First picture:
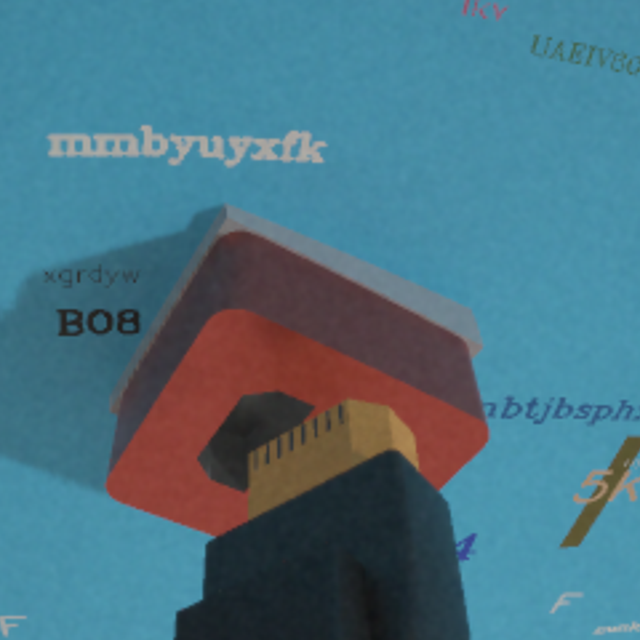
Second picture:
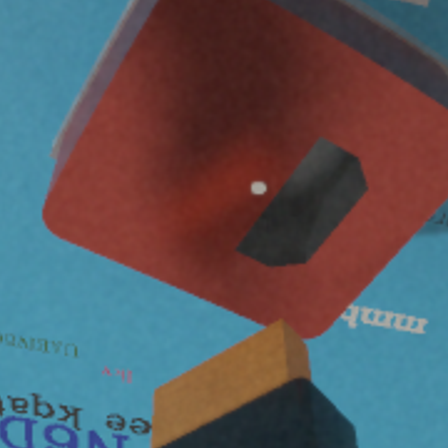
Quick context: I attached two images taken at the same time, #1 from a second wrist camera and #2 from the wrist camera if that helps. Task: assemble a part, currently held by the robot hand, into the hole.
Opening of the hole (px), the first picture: (249, 440)
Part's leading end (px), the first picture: (320, 447)
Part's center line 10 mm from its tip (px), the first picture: (323, 506)
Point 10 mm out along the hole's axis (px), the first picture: (247, 487)
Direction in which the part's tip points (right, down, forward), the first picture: [0.00, -0.74, 0.68]
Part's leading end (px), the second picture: (237, 374)
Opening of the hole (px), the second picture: (306, 211)
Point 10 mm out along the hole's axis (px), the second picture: (313, 253)
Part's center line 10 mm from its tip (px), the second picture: (239, 429)
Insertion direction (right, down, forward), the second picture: [0.00, -0.74, 0.68]
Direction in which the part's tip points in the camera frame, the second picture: [0.00, -0.74, 0.68]
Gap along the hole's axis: 17.2 mm
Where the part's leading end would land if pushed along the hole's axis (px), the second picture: (234, 294)
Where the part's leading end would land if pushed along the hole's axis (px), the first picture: (316, 362)
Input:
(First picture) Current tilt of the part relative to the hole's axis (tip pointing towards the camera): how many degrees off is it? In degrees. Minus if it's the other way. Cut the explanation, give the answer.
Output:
0
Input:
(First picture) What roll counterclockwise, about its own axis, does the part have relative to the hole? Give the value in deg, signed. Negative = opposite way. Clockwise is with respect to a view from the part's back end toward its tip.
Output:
-22
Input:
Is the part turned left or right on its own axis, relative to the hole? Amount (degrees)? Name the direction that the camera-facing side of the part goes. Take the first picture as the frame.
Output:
Right, 22°
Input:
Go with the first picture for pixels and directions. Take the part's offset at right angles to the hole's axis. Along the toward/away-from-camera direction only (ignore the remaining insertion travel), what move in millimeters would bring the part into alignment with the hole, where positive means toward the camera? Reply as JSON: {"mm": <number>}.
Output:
{"mm": -15.6}
